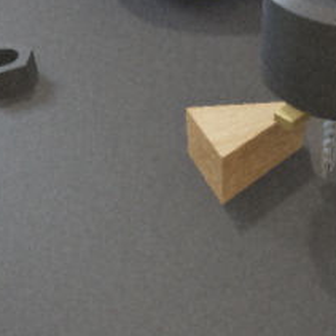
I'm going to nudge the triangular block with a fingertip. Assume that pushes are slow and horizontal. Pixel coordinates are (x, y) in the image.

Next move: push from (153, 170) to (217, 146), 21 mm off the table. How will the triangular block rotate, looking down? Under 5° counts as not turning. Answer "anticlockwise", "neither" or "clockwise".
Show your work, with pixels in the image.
In the image, it goes mostly right.
The center of mass is at (239, 144). Projected to the push's height, it's at (239, 138).
The push's line passes through the center of mass.
Pushing right, through the center of mass, slides it with almost no turn.
Answer: neither
